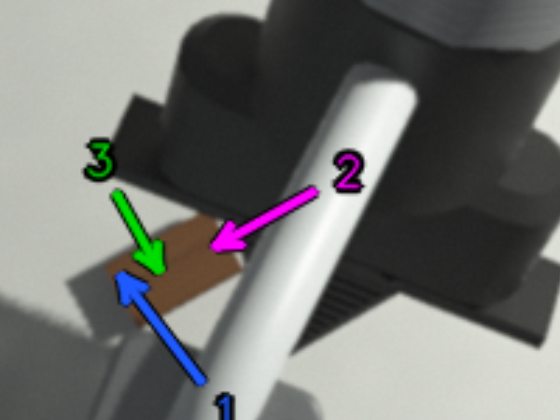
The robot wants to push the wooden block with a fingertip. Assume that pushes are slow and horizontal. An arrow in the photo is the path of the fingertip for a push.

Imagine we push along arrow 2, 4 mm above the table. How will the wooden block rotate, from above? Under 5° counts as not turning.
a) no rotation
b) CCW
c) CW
a

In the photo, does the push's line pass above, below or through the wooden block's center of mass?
Through it

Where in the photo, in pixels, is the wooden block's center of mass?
(173, 269)

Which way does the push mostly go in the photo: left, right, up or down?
left

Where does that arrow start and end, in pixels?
From (313, 191) to (216, 245)
